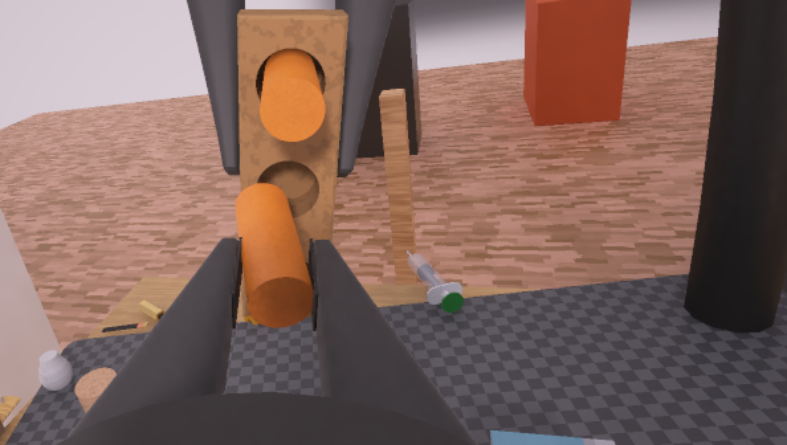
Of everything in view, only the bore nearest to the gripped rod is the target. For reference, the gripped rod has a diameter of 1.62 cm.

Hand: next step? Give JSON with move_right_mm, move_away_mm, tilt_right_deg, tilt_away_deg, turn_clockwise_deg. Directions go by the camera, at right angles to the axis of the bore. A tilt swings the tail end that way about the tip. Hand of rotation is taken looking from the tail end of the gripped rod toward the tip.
{"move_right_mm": 8.1, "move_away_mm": -0.1, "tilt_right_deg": -8, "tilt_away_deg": -6, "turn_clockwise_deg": 0}
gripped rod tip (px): (261, 206)
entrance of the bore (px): (287, 190)
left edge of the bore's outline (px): (256, 189)
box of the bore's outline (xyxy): [256, 161, 319, 218]
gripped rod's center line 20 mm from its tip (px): (269, 245)
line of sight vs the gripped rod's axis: 33 deg
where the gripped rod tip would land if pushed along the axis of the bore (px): (262, 190)
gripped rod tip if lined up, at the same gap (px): (288, 206)
